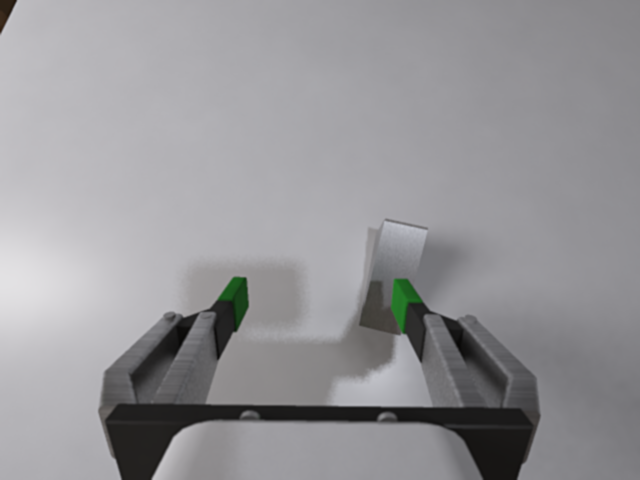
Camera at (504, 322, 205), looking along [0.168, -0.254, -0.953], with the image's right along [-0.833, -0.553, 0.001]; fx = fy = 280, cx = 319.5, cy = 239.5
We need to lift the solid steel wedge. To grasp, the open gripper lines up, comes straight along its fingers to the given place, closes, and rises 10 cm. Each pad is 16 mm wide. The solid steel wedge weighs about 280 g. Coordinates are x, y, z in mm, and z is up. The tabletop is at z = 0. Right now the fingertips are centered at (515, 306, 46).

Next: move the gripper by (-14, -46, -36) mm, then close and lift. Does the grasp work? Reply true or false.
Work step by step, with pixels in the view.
Open fingertips: (315, 255) and (427, 256)
Their height above the table: 10 mm
Way in: clear.
The fingers overlap it by 17 mm from their tips.
Width at the pads: 28 mm
Once gripped, the pads press on it head-on.
Weight: about 280 g
Center of mass: (392, 266)
The pads can hold that.
Answer: true
